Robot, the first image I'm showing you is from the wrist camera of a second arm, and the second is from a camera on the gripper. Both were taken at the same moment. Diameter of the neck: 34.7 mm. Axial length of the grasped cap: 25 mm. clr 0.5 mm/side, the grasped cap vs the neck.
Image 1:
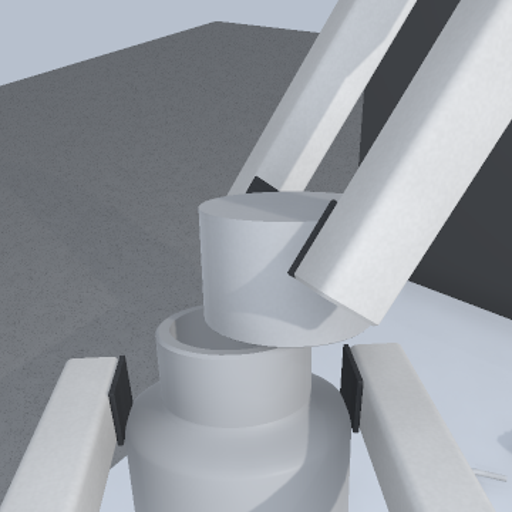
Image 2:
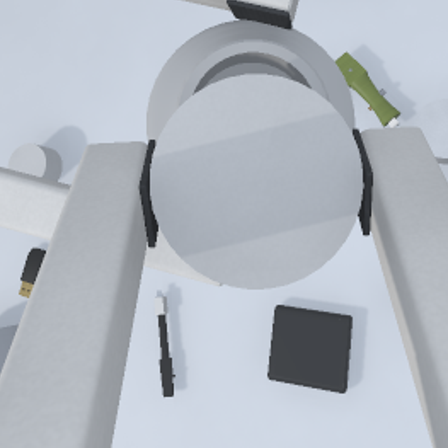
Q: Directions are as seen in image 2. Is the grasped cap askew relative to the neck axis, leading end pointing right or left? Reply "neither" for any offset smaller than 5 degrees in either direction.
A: neither
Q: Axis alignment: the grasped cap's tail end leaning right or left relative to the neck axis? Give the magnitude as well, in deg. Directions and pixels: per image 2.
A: 1 degree left
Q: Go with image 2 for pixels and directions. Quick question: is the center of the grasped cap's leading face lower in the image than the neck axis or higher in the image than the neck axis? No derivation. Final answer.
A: Lower
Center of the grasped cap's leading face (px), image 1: [287, 313]
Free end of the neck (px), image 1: [233, 324]
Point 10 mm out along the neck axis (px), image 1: [231, 281]
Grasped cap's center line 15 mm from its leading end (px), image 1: [288, 249]
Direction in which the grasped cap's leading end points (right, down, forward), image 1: [0.02, 0.93, 0.37]
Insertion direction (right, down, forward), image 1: [0.04, 0.94, 0.35]
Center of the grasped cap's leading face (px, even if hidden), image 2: [256, 175]
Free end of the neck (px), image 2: [253, 115]
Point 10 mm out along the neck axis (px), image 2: [255, 112]
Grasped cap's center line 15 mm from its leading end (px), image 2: [256, 178]
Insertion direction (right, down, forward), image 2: [-0.05, 0.10, 0.99]
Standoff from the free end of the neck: 0.6 mm
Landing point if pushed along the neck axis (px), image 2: [255, 175]
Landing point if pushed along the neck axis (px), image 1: [287, 316]
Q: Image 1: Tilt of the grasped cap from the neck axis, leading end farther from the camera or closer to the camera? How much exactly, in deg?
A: 1 degree farther
